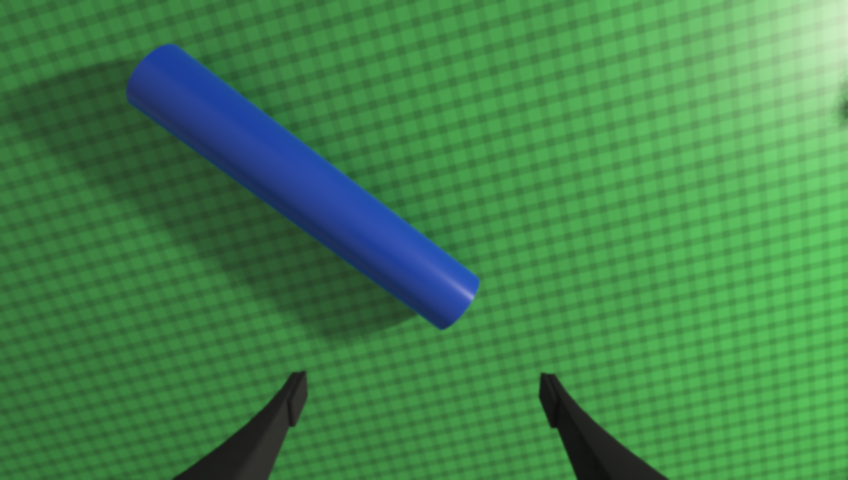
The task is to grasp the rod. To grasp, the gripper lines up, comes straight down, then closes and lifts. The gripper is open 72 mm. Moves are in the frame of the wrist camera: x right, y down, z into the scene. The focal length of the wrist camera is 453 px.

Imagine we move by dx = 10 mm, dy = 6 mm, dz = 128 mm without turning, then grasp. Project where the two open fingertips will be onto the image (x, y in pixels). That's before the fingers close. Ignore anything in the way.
[379, 324] and [500, 325]

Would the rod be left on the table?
Yes
